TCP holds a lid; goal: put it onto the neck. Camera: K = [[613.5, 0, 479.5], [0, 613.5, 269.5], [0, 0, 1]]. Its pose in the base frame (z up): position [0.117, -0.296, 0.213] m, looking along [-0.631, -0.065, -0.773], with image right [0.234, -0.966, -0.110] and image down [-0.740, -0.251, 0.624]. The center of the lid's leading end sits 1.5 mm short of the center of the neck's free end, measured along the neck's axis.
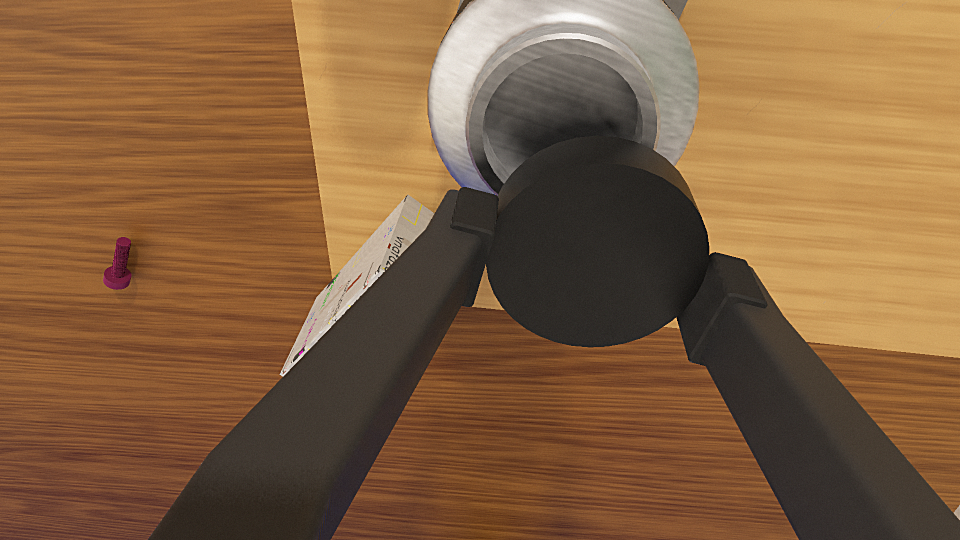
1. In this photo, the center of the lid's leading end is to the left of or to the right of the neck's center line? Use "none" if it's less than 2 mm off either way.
Right

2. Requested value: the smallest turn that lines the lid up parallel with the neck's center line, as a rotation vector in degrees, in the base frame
[0, 0, 0]

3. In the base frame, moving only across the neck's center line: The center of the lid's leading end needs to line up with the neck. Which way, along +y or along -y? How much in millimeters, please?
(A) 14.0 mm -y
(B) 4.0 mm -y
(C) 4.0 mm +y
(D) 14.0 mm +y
D

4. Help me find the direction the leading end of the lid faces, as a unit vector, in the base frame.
[-0.08, 0.01, -1.00]

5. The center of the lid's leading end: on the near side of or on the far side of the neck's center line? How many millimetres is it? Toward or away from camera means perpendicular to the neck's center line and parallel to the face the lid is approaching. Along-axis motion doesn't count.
24.1 mm to the far side

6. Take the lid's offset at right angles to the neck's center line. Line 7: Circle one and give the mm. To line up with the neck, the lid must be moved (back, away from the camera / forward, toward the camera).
Forward, toward the camera, 24.1 mm

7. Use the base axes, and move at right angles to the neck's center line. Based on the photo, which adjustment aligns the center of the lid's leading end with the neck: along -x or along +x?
+x
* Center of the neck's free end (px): (561,135)
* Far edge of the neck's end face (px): (569,215)
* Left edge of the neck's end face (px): (470,146)
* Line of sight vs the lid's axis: 31°
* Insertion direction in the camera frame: [0.09, -0.56, 0.82]
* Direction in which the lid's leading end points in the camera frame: [0.08, -0.56, 0.82]
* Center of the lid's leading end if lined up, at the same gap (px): (561,137)
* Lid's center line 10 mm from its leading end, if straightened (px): (593,253)
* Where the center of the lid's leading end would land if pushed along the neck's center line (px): (590,227)
